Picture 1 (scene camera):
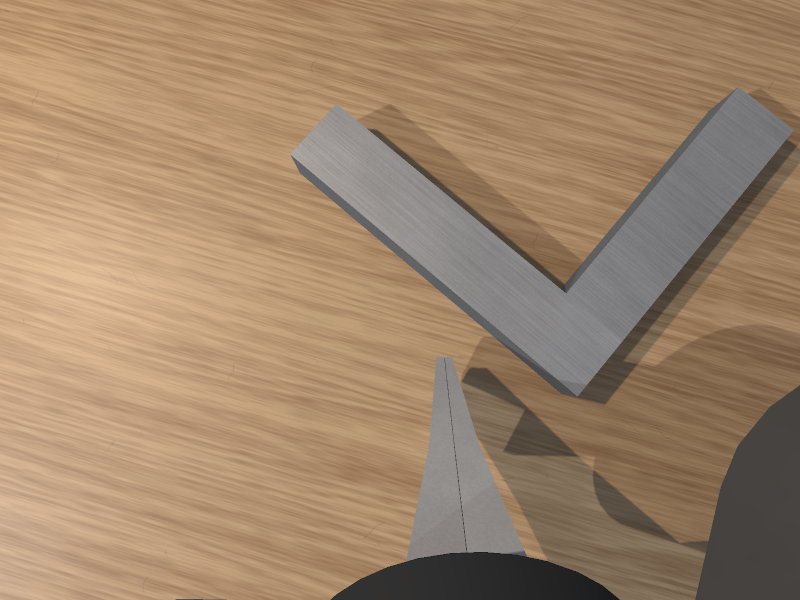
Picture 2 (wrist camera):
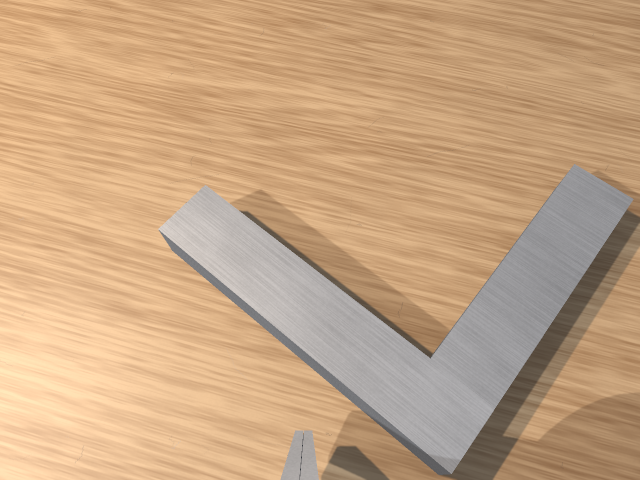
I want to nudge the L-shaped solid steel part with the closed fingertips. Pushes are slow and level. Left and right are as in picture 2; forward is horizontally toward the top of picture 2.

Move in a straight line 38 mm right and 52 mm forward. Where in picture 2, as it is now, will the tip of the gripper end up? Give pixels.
(402, 306)

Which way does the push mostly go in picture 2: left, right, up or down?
up

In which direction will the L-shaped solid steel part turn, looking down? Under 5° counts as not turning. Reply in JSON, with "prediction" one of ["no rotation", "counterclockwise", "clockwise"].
{"prediction": "no rotation"}

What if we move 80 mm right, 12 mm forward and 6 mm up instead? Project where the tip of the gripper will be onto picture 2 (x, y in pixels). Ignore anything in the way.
(536, 411)

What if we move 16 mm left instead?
(258, 450)
